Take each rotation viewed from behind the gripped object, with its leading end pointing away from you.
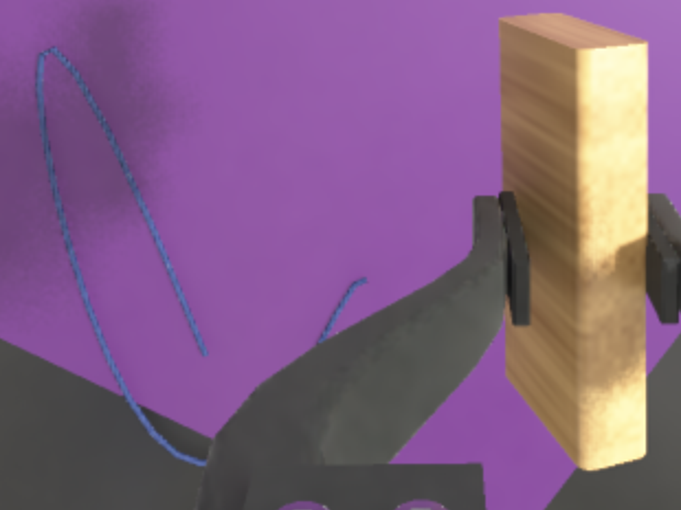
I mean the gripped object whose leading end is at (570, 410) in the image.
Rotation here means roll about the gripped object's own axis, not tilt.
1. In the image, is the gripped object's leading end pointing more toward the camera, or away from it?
Away
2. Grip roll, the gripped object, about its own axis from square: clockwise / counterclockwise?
Counterclockwise
